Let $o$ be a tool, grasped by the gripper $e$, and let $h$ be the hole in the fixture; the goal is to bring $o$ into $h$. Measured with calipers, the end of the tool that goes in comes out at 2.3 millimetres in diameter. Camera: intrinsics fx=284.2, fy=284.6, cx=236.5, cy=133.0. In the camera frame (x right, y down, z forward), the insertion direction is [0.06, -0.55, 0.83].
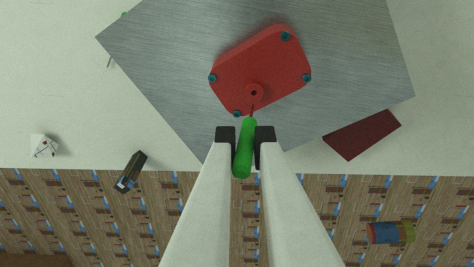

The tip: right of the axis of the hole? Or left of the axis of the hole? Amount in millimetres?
0 mm
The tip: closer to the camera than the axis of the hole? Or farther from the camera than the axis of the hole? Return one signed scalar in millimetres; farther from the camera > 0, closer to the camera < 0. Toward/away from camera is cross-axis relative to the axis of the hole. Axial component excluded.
+5
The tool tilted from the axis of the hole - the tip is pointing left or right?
right
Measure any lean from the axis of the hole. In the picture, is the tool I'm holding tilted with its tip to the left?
No
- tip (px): (253, 103)
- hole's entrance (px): (254, 93)
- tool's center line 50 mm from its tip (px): (245, 147)
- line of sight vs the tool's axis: 29°
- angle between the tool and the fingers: 8°
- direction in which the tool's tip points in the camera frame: [0.13, -0.56, 0.82]
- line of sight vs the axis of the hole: 25°
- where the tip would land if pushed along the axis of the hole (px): (253, 99)
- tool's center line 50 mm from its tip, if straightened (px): (252, 147)
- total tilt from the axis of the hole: 4°
